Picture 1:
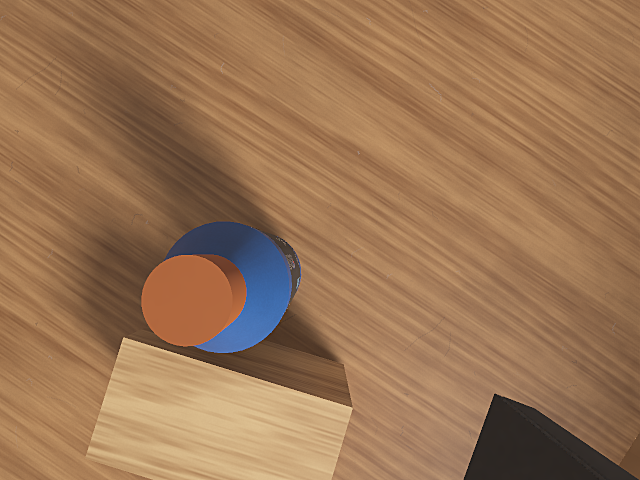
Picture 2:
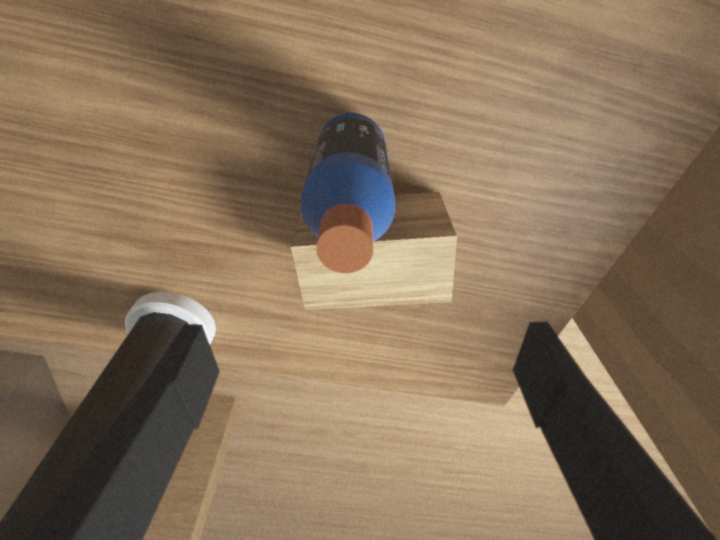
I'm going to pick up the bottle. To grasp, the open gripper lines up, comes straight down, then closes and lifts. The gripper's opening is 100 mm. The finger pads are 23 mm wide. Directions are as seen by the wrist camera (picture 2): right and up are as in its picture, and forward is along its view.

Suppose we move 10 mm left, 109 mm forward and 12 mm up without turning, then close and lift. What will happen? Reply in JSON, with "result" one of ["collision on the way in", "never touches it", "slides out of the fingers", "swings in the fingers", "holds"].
{"result": "never touches it"}

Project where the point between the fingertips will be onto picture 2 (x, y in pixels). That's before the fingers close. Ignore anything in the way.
(345, 292)

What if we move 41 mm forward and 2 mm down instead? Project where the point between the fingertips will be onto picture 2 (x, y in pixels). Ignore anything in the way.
(363, 332)

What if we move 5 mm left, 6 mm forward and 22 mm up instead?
(349, 280)

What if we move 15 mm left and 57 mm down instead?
(319, 522)

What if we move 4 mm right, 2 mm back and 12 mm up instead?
(376, 310)

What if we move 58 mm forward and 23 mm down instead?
(363, 370)

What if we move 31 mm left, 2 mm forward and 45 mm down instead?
(270, 482)

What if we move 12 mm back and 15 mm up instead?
(365, 303)
